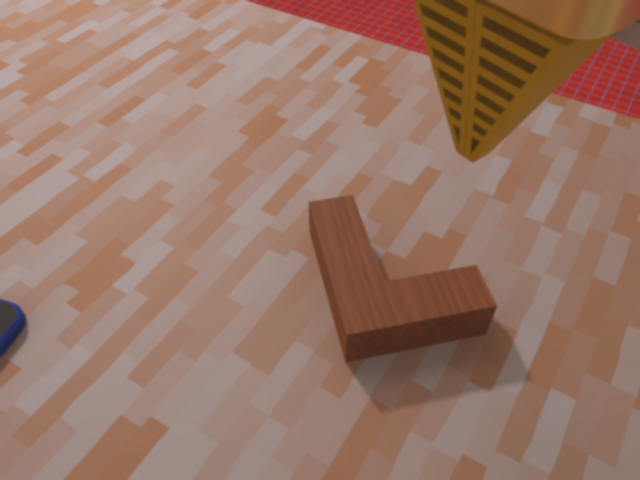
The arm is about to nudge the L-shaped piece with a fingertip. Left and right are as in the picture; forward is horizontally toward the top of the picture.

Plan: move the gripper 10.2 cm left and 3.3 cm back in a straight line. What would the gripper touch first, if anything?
Nothing
